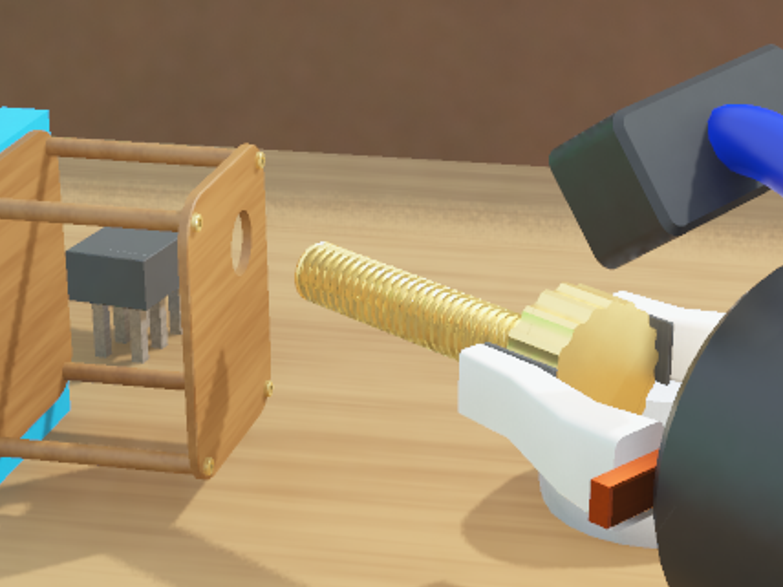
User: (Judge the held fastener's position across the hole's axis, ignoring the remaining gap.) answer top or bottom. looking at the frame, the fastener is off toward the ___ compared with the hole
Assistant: bottom
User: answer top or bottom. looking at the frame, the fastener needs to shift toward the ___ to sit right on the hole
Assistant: top
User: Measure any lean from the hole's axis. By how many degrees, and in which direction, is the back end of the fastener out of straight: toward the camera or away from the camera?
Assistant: 29.8°, toward the camera
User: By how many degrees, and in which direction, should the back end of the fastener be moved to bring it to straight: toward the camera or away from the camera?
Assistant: 29.8°, away from the camera
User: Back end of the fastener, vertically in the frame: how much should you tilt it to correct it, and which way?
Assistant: 11.9°, up
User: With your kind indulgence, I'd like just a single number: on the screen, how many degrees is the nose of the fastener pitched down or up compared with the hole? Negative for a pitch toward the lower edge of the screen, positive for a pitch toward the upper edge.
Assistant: +11.9°
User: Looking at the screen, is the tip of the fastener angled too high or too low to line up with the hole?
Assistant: Too high
